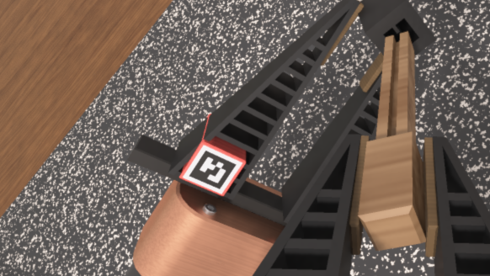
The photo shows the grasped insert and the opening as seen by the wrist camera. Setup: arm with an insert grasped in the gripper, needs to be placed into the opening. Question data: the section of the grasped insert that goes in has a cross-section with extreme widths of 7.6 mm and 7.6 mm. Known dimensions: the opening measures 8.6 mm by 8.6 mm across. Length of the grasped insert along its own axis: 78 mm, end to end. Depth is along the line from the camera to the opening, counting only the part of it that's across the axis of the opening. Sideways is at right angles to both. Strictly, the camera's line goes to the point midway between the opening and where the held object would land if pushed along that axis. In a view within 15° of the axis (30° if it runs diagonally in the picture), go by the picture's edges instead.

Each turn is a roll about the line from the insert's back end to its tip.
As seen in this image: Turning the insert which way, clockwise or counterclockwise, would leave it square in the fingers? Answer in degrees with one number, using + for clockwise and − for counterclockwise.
18
